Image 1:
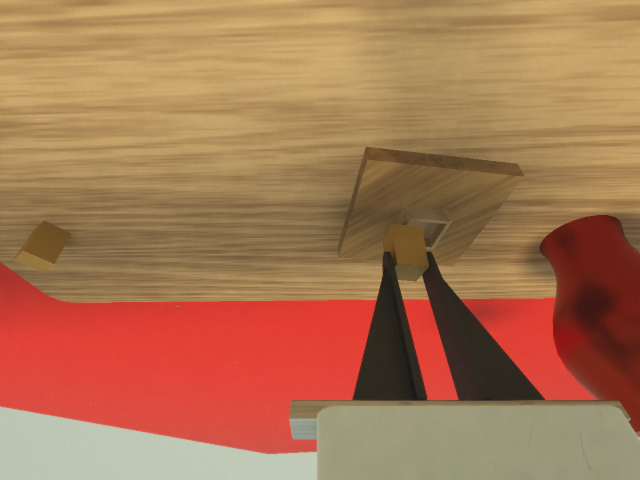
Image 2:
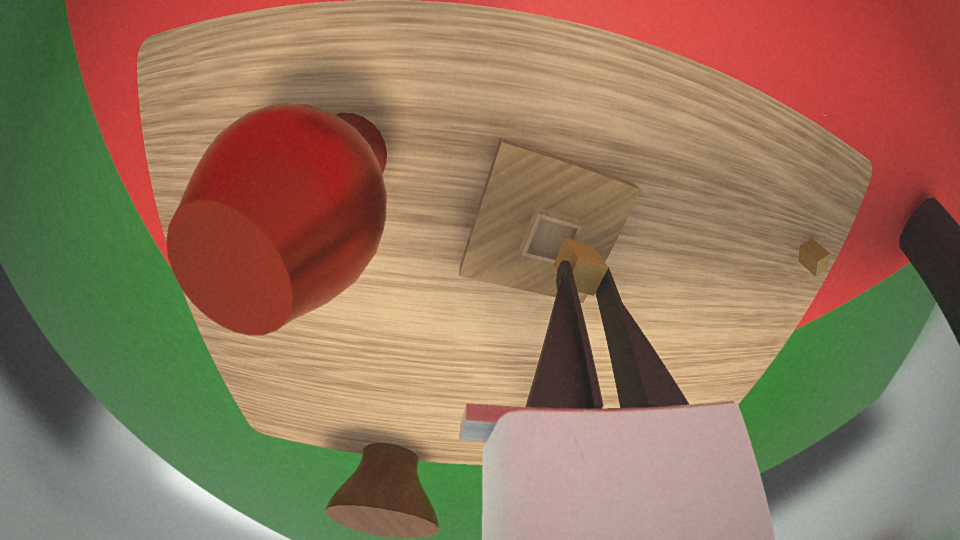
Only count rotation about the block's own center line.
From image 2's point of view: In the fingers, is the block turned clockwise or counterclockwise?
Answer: clockwise
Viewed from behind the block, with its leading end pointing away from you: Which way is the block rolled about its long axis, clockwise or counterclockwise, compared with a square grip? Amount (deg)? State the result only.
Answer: clockwise, 8.1 degrees
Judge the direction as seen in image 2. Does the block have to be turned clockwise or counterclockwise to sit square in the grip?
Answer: counterclockwise
